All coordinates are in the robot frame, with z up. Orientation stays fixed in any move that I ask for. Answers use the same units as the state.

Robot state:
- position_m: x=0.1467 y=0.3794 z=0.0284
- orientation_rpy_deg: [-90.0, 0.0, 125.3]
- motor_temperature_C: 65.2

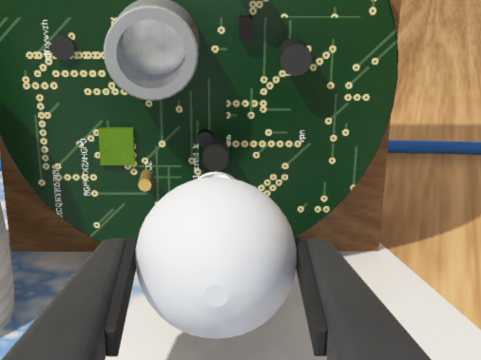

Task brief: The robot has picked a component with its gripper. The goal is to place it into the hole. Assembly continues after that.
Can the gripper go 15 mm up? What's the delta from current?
x=0.0000 y=0.0000 z=0.0150
